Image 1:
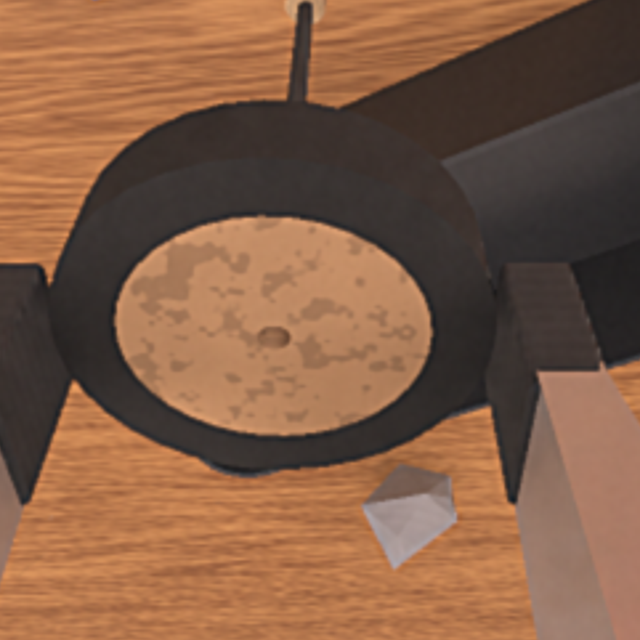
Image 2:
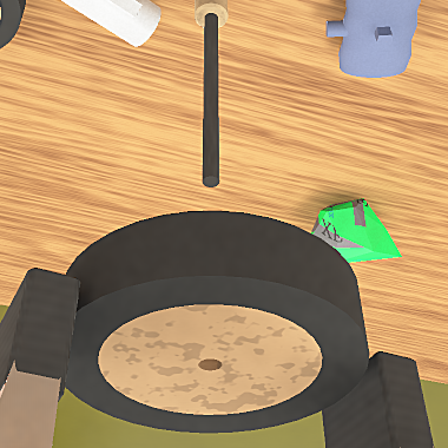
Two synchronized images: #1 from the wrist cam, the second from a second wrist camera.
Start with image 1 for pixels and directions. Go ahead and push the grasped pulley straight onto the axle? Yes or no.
Yes. It's lined up and straight, so guide it straight on.
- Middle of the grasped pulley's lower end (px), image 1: (281, 265)
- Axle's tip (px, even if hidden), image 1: (292, 151)
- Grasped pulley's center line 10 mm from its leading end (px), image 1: (274, 333)
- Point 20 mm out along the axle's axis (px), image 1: (282, 250)
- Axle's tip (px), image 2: (210, 181)
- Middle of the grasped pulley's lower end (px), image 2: (210, 298)
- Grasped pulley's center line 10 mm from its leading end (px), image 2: (210, 360)
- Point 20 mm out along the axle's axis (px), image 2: (210, 281)
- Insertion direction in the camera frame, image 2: [0.00, -0.63, 0.77]
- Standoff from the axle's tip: 23 mm
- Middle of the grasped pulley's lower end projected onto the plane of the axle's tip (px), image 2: (210, 182)
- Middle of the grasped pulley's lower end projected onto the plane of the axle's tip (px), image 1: (292, 150)
